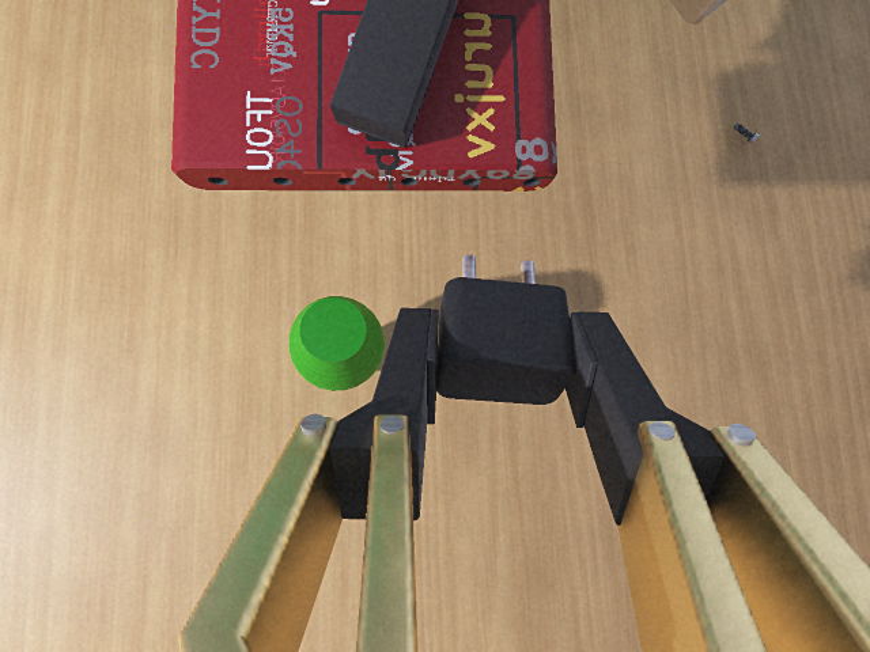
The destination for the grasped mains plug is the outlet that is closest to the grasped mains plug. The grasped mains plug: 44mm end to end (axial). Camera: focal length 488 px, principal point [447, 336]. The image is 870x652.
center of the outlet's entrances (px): [501, 182]
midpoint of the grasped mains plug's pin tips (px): [498, 260]
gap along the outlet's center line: 23.1 mm
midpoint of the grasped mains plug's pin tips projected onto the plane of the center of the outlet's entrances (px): [496, 191]
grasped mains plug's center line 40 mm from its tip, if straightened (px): [502, 385]

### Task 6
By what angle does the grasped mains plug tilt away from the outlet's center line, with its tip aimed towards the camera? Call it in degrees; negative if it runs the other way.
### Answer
-26

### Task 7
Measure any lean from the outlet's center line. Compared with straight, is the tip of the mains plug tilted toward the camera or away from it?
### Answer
The tip is tilted 26° away from the camera.

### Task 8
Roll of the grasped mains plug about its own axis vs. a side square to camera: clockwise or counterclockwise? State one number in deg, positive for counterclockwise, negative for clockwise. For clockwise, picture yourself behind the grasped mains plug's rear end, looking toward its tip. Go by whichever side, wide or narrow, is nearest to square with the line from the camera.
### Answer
-13

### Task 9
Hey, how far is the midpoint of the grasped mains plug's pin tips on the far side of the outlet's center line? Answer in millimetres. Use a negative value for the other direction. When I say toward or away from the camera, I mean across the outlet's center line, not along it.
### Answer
6.9

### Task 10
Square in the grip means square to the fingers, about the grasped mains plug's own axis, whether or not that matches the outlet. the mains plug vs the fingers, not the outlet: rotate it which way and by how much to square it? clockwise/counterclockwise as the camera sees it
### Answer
counterclockwise, 7°

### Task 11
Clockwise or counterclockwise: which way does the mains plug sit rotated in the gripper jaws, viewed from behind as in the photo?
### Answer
Clockwise

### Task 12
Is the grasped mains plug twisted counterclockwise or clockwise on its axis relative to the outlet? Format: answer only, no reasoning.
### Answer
clockwise

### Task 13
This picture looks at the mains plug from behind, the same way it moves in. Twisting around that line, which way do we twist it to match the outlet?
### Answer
Counterclockwise.

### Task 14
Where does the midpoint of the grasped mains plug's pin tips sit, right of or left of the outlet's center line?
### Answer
left
